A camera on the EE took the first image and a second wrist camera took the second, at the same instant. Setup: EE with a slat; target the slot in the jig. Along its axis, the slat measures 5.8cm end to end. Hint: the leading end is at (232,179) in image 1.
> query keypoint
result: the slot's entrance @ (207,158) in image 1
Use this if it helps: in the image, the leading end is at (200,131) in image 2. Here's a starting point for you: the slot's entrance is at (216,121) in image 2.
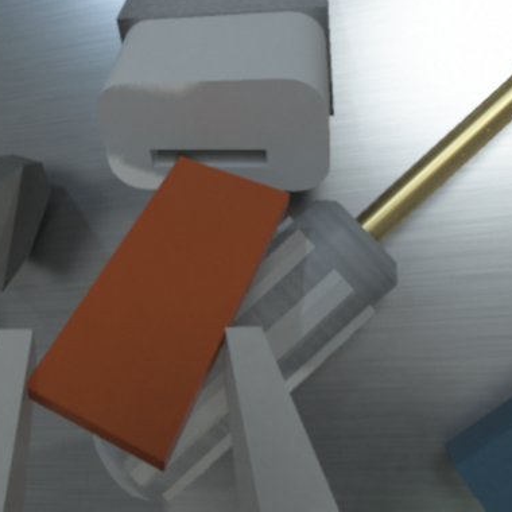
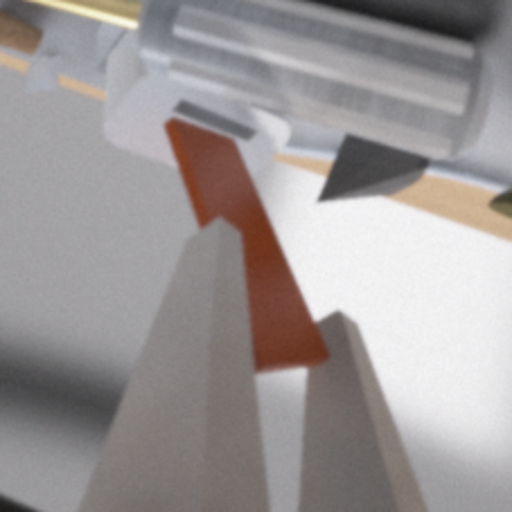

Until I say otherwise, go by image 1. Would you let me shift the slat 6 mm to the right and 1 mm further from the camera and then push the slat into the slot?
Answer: Not yet. That move goes the wrong way. Swing the slat's tail end 15° to the right and 4° nearer to the camera, pivoting on its leading end. Roll it 10° anticlockwise, as seen from its tail end. Shift the slat 6 mm to the left and 1 mm further from the camera. Then slide it straight in.
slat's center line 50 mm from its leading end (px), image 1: (116,383)
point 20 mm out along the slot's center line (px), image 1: (194,224)
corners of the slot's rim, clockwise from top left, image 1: (149,149), (266,149), (268,166), (153,166)
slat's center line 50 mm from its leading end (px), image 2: (278,325)
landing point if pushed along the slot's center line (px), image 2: (198,113)
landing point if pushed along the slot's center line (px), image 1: (235,158)
